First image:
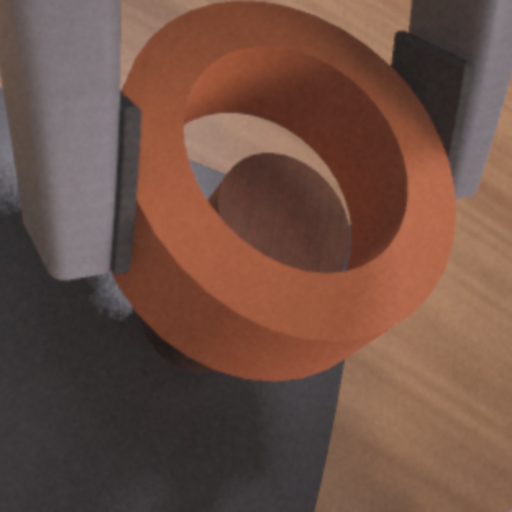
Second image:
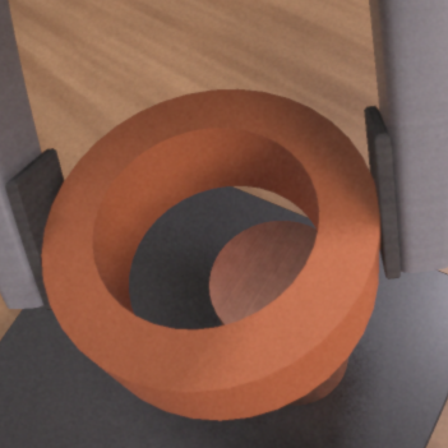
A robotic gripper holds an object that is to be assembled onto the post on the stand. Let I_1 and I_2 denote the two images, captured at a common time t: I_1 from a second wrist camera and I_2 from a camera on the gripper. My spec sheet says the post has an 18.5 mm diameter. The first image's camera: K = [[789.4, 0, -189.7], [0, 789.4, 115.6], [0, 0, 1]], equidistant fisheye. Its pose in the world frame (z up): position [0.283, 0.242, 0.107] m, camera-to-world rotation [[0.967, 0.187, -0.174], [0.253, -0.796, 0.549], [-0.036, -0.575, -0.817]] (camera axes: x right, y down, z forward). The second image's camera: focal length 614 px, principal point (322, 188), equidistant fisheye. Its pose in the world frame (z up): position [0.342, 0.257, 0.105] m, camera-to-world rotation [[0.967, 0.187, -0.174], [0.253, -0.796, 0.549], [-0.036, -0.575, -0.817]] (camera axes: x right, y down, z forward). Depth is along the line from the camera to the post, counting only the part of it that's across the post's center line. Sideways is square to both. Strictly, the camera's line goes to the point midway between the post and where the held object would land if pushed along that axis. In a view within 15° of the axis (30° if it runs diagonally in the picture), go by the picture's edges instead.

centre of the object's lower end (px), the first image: (254, 210)
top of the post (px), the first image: (286, 219)
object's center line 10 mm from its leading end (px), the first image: (291, 164)
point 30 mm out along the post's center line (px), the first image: (421, 57)
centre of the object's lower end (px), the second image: (224, 270)
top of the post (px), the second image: (278, 279)
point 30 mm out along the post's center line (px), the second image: (246, 130)
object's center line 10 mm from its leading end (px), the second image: (206, 231)
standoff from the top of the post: 3 mm
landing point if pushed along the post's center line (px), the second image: (229, 282)
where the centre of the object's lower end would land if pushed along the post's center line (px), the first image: (241, 225)

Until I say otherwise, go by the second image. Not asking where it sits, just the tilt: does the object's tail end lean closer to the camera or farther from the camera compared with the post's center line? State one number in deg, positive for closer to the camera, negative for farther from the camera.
0

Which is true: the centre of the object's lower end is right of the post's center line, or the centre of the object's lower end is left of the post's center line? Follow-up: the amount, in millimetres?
left, 6 mm

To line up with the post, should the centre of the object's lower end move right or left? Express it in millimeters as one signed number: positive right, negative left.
+6

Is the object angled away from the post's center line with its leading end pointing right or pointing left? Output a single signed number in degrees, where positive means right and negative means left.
+2

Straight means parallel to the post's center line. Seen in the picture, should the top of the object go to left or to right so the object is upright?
right
